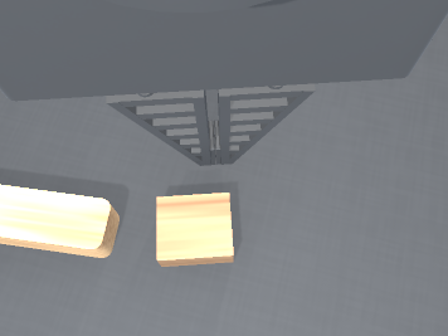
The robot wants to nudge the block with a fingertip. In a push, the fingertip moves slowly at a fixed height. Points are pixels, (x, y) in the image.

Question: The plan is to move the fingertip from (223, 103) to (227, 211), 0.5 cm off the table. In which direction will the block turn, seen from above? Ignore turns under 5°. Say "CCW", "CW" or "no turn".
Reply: CW
